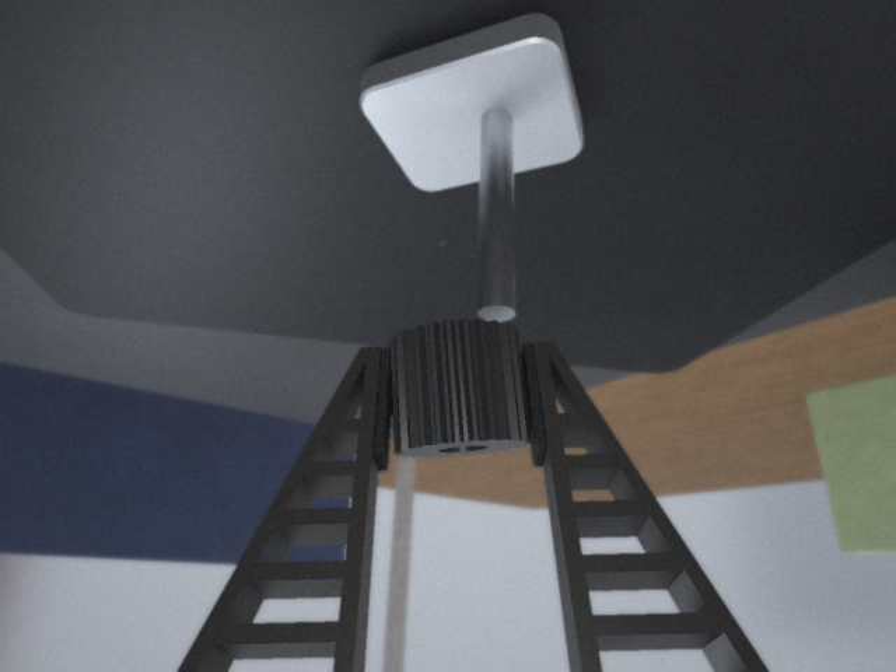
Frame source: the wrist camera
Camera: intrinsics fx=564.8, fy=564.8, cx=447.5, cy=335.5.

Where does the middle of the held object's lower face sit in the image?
(453, 339)
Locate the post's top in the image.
(496, 313)
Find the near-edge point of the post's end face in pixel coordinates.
(497, 305)
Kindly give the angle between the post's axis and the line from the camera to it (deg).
64.0
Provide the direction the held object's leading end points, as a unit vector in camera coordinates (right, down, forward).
[-0.08, -0.95, 0.30]
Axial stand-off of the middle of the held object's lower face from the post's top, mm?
7 mm
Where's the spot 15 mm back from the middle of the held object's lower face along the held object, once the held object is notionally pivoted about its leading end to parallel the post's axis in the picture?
(451, 405)
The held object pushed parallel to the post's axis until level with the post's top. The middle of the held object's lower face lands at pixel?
(454, 311)
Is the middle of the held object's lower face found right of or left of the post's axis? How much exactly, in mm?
9 mm left
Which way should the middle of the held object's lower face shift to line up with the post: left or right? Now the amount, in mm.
9 mm right
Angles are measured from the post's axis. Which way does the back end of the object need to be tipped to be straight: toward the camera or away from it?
The back end needs to be tipped toward the camera.
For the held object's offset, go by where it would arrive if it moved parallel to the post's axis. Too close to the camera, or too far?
Too close.
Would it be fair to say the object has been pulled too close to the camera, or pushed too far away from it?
pulled
